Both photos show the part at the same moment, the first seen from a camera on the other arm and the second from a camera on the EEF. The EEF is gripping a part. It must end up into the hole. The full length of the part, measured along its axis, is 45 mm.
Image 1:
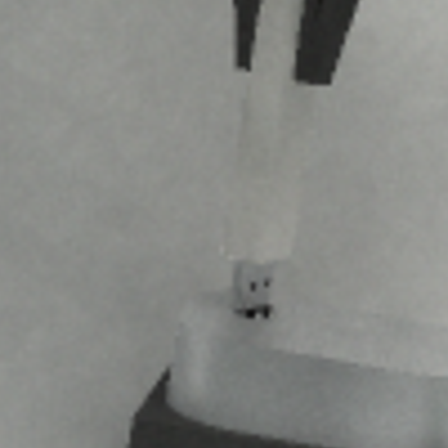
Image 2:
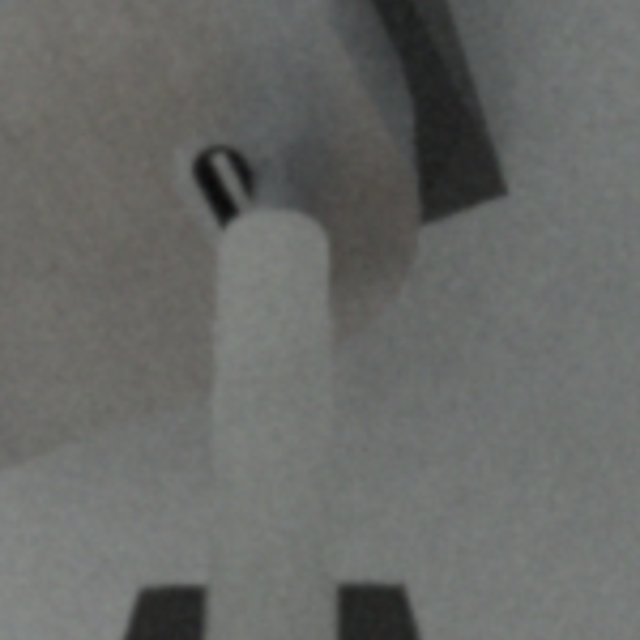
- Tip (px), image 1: [248, 306]
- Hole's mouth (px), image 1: [258, 311]
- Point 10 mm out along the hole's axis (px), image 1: [269, 239]
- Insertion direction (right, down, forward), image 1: [-0.16, 0.98, 0.11]
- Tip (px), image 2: [274, 218]
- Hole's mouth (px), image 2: [241, 208]
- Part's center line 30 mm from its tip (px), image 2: [272, 614]
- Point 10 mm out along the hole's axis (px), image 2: [238, 323]
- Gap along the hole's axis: 0 mm
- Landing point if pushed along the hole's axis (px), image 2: [274, 217]
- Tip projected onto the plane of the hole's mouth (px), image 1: [248, 307]
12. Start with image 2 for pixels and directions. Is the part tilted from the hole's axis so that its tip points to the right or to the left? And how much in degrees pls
0.0 deg
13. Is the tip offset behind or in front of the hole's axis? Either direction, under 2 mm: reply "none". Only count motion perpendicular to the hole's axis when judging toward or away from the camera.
none
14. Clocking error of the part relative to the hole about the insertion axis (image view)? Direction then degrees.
CW 23.6 deg
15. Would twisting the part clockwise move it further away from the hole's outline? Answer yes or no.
Yes
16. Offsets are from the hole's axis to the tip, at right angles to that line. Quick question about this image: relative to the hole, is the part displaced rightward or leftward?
It's displaced rightward.
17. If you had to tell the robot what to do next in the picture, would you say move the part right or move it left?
I'd say move it left.
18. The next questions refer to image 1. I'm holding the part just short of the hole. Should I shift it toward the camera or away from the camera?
I should shift it toward the camera.
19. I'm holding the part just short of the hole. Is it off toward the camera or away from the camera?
It's off away from the camera.
